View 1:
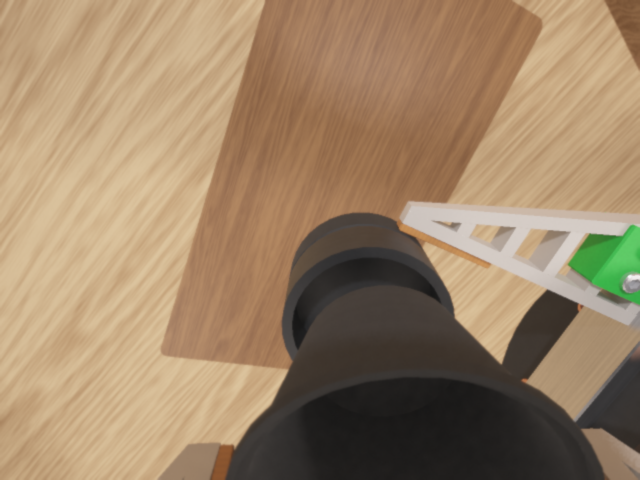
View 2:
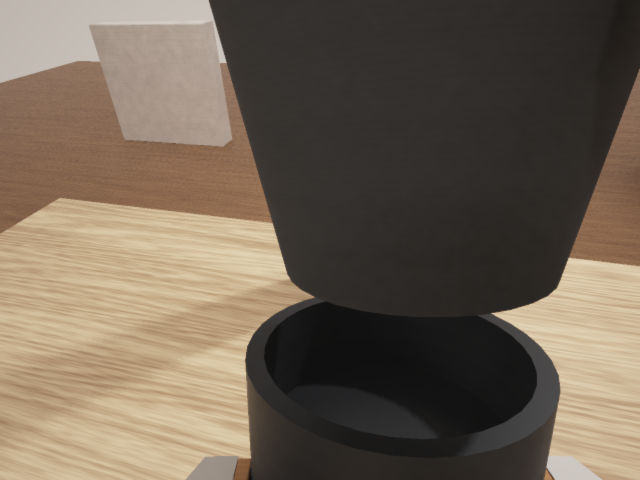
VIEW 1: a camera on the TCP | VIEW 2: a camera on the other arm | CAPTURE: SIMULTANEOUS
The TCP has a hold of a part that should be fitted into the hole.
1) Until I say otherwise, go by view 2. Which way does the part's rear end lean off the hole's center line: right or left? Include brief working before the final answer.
Leading end at [414, 261]
20 mm back along its center line: [417, 89]
If it were straight, that would be at [426, 89]
The difference has a component of 8.3 px left
At about 9.3 px/mm, that's 8.3 / 9.3 = 0.9 mm
Its rear end leans asin(0.9 / 20) = 3° that way, so its leading end points right
Answer: left
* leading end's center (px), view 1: [382, 355]
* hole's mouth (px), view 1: [367, 327]
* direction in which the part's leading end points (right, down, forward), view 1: [0.04, -0.38, 0.92]
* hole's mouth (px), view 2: [393, 346]
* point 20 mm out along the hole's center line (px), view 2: [402, 198]
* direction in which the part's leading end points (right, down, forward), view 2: [0.04, 0.96, 0.27]
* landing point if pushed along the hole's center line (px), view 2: [408, 350]
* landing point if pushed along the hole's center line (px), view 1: [375, 323]
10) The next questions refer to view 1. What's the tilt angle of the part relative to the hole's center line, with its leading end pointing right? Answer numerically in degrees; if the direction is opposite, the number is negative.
2
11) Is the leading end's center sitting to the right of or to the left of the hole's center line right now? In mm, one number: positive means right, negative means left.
1.9
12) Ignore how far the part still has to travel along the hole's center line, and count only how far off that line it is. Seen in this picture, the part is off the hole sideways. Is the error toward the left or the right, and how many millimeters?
Toward the right, 1.9 mm
